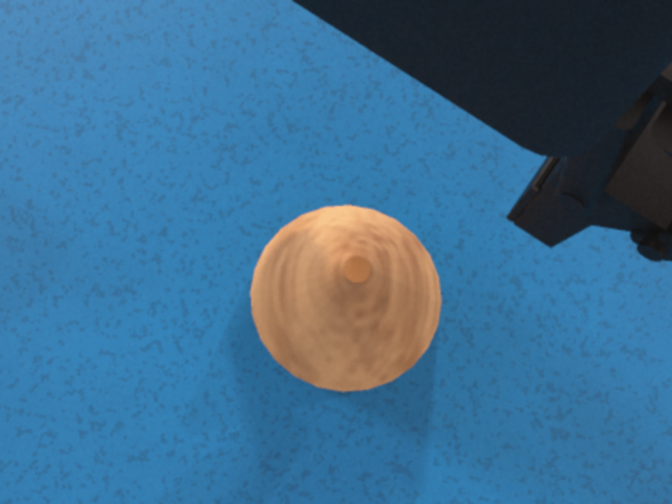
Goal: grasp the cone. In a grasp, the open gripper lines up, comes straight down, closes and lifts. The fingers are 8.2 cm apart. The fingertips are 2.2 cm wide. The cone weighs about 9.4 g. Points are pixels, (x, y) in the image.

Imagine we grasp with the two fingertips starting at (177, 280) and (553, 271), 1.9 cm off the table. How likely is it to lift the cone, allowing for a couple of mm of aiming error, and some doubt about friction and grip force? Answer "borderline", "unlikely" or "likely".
borderline
